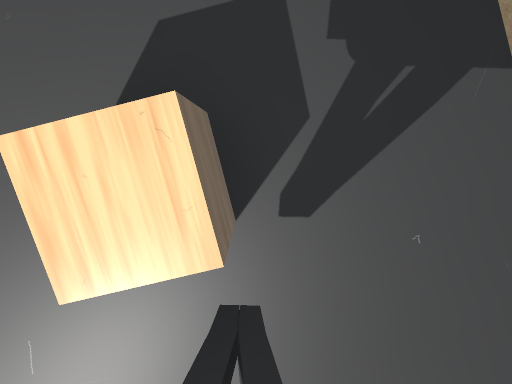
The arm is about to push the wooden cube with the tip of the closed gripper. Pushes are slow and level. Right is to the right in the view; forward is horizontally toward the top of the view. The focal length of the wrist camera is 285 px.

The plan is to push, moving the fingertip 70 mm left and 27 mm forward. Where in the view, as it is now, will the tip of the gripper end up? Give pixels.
[77, 260]

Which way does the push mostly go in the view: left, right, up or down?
left

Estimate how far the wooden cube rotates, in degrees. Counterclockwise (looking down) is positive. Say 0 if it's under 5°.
-23

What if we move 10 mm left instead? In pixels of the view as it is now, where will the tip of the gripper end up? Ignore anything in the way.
[218, 317]

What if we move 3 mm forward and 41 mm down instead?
[243, 271]

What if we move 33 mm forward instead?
[239, 246]
